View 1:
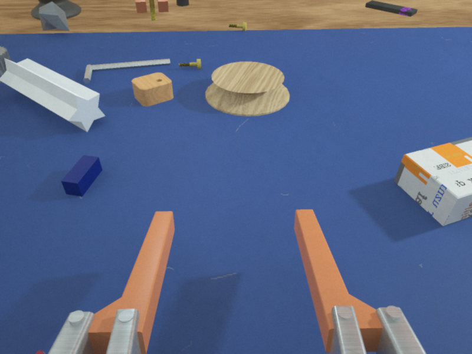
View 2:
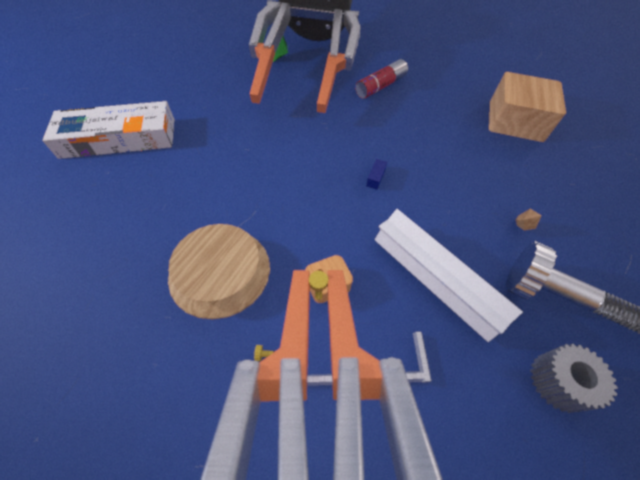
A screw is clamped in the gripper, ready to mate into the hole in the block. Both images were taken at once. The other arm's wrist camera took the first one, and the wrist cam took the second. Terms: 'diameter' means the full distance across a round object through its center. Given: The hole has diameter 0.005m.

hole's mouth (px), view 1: [159, 80]
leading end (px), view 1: [153, 20]
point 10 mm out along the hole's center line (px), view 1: [157, 68]
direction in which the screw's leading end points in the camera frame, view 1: [-0.03, 0.76, 0.65]
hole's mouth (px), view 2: [320, 272]
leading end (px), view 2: [318, 296]
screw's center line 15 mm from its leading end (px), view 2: [318, 284]
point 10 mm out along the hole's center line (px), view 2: [320, 265]
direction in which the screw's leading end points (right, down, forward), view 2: [0.00, 0.55, 0.83]
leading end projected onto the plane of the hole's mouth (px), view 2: [317, 320]
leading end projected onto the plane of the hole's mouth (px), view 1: [159, 63]
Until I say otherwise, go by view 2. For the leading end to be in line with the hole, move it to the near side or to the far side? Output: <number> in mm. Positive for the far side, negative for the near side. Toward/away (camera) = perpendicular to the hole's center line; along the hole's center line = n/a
33.9
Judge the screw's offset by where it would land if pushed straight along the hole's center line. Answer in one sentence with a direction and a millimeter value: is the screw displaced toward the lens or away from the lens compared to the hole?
It is displaced 33.9 mm toward the lens.
